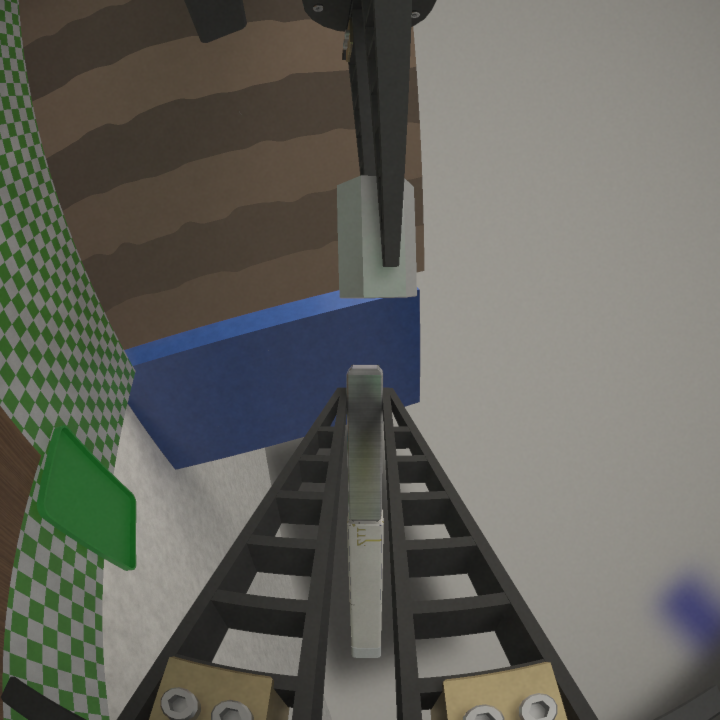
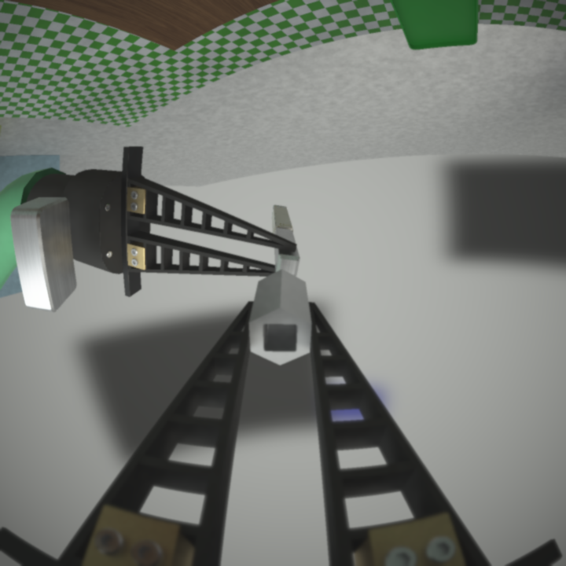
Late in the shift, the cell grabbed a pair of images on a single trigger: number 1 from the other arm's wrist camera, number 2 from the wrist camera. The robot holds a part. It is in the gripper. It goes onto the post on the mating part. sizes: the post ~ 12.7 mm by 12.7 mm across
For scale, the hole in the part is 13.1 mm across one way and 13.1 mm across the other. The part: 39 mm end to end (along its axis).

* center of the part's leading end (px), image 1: (378, 297)
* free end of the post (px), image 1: (364, 366)
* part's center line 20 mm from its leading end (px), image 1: (377, 239)
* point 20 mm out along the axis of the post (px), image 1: (364, 310)
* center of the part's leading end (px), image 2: (281, 293)
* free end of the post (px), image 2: (287, 266)
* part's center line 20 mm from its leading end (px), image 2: (281, 313)
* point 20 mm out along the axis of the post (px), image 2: (290, 281)
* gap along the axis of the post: 24.7 mm
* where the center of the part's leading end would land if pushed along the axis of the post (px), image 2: (279, 273)
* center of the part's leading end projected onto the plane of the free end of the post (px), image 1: (378, 368)

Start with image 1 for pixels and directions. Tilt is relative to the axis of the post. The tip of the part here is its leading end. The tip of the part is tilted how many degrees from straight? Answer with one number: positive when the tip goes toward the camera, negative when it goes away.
-3.8°

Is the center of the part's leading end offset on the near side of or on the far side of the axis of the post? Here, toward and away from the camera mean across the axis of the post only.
near side

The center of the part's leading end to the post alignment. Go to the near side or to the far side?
far side

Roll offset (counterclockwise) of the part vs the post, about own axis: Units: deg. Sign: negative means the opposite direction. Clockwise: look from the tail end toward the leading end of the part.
+8.4

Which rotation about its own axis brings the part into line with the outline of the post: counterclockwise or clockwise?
clockwise

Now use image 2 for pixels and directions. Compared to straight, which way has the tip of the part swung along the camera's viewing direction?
Away from the camera

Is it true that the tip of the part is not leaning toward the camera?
Yes

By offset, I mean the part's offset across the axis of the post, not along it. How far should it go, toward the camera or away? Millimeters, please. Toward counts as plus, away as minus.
+3.7 mm

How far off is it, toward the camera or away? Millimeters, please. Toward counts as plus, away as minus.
-3.7 mm
